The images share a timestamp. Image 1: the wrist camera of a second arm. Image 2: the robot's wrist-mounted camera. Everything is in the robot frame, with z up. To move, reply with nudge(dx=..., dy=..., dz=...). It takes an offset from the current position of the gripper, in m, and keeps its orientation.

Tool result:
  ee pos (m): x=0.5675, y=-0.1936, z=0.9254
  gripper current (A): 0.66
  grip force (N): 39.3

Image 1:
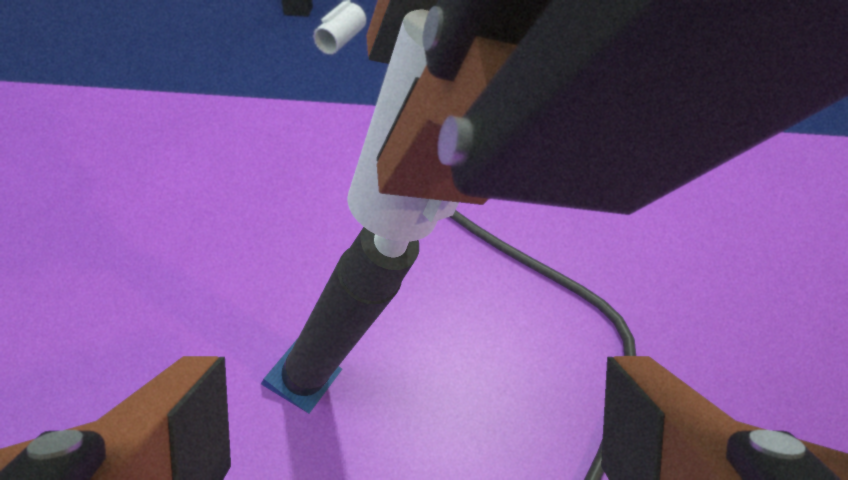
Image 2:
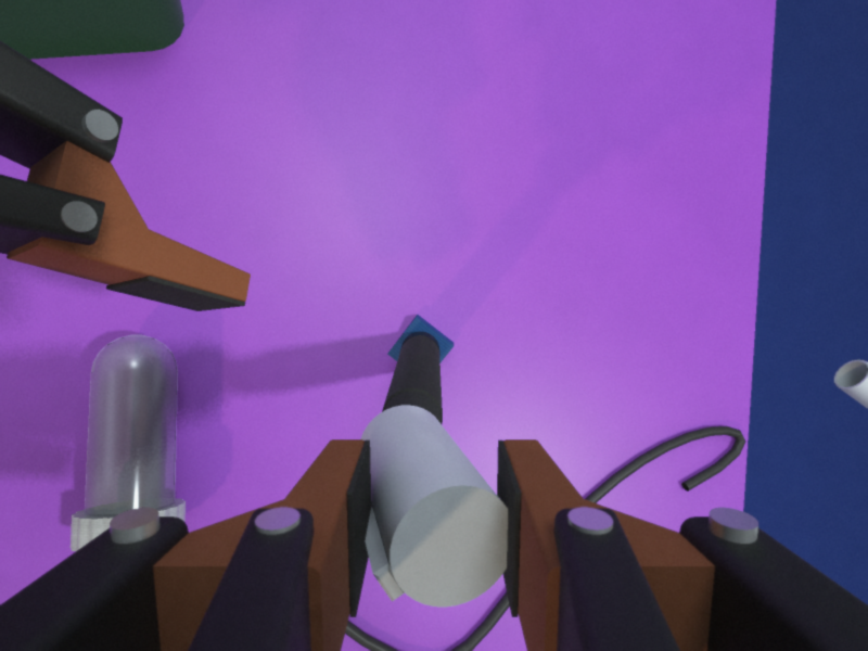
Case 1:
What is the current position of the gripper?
x=0.5675, y=-0.1936, z=0.9254
